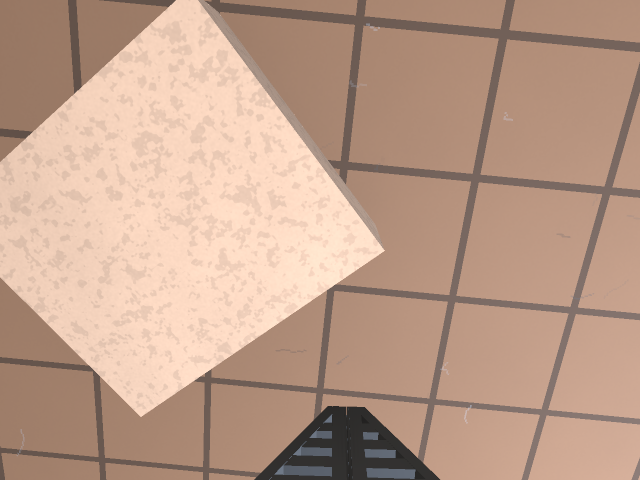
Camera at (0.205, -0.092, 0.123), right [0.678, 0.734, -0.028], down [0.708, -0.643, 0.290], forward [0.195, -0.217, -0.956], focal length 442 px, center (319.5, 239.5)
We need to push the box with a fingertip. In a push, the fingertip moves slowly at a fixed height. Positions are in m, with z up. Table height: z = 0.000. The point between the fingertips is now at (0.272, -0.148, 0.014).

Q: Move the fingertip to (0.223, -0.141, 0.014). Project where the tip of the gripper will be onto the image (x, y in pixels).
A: (242, 284)

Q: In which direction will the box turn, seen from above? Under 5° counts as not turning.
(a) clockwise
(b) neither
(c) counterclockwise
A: b

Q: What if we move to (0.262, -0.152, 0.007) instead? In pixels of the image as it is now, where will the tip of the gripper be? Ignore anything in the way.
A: (313, 386)

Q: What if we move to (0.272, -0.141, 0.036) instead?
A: (368, 462)

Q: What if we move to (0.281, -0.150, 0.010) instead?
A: (359, 428)
